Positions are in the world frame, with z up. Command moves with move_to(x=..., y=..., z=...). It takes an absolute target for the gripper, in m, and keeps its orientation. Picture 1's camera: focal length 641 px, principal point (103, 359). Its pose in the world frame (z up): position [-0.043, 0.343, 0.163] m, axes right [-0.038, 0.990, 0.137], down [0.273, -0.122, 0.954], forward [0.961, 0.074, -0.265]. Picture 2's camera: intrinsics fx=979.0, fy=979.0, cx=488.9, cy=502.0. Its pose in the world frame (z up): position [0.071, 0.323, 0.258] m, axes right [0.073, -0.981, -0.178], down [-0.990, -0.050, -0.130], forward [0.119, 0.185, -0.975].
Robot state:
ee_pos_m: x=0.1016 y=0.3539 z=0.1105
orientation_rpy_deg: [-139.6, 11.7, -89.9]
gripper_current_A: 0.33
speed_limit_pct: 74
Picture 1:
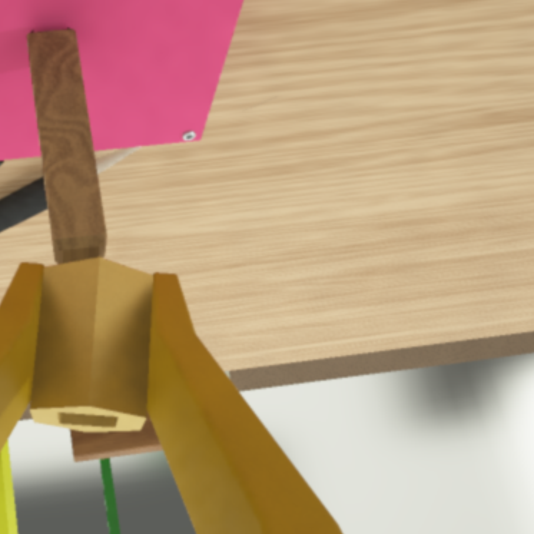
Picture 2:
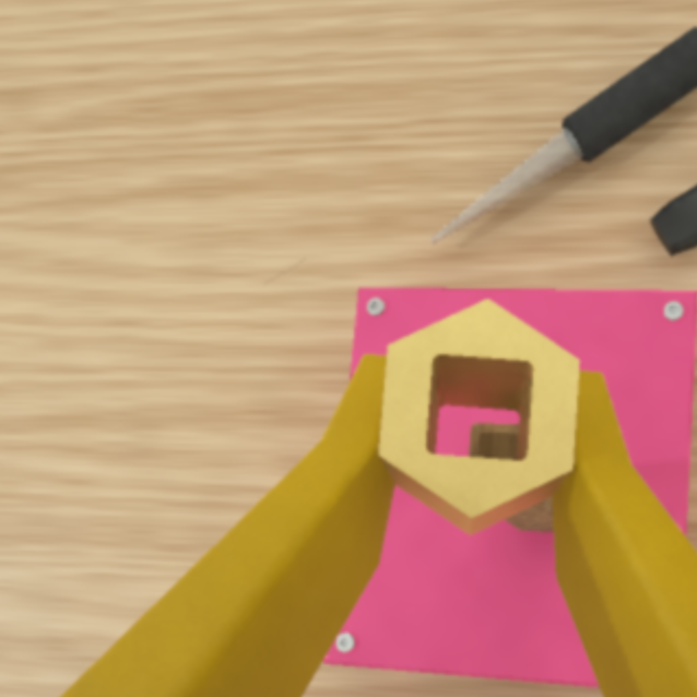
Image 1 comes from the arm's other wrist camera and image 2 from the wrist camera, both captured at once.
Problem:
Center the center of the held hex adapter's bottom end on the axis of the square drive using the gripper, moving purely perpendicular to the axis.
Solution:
move_to(x=0.1013, y=0.3508, z=0.1105)

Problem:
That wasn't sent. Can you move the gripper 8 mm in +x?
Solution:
move_to(x=0.1096, y=0.3539, z=0.1105)
